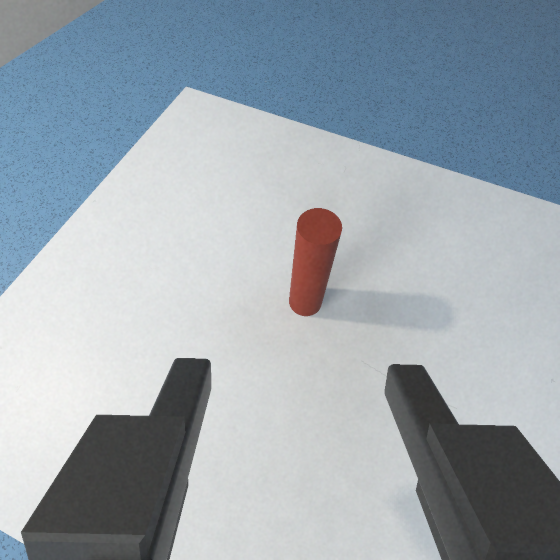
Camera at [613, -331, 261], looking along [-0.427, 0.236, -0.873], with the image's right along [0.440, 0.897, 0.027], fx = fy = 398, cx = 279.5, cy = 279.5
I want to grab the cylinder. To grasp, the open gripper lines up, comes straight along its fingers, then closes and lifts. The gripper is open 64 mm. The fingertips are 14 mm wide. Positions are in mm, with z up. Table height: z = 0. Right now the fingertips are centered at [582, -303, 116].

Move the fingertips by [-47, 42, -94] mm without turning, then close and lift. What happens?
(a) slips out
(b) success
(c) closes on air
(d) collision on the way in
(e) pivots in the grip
c

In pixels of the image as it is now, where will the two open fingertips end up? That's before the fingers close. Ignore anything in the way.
[262, 322] and [361, 325]
